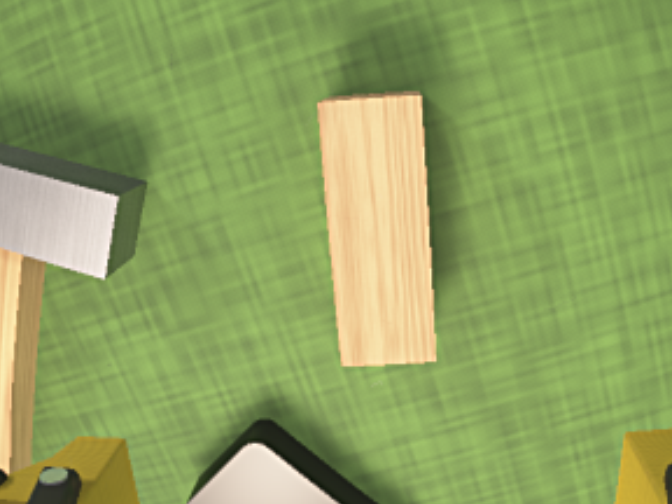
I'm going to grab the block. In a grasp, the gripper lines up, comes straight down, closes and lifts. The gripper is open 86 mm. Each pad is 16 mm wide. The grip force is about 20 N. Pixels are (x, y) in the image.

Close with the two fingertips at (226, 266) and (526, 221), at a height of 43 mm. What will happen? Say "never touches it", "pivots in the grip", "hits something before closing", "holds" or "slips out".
never touches it
